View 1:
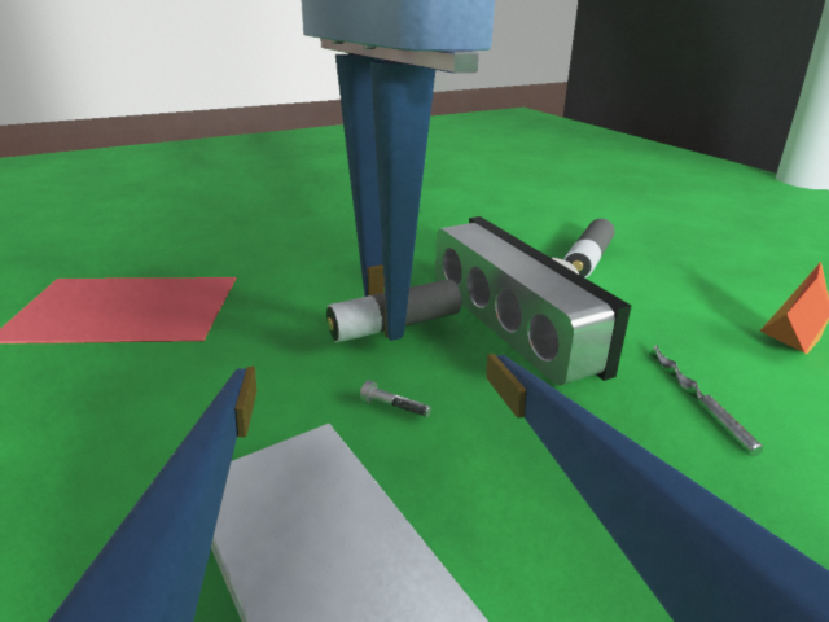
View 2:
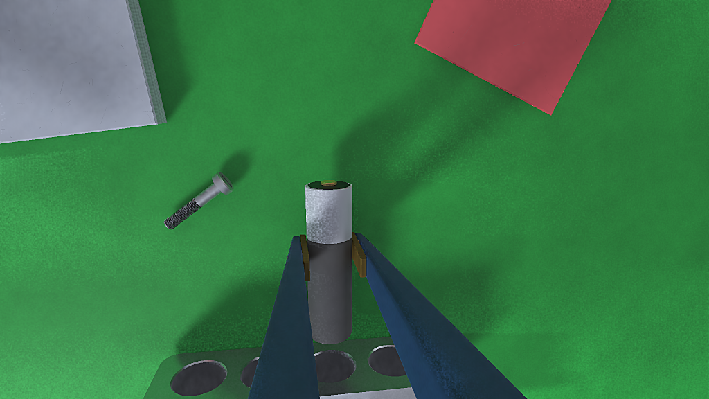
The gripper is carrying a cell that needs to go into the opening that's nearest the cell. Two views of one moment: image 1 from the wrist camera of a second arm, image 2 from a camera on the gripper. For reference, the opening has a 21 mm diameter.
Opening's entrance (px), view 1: x=477, y=287
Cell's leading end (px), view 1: x=452, y=296
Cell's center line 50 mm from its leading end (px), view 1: x=362, y=317
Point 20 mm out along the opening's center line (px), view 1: x=444, y=294
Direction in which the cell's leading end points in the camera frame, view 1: [0.90, -0.21, 0.39]
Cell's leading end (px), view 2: x=330, y=332
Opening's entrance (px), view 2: x=330, y=365
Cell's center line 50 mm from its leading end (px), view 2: x=329, y=221
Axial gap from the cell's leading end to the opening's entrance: 14.7 mm
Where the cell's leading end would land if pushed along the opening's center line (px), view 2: x=330, y=362
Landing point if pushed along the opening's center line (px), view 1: x=477, y=290
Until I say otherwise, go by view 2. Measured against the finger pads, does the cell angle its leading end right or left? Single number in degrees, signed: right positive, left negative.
0
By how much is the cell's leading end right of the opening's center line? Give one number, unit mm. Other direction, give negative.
-0.1
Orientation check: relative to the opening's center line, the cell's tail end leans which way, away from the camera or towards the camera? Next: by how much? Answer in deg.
0 degrees
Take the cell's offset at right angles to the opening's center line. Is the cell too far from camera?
Yes
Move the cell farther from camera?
No
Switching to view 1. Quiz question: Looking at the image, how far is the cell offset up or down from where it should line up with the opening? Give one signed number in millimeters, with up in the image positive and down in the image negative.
-1.8 mm
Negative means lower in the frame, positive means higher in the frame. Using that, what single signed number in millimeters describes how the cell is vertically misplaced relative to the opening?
-1.8 mm
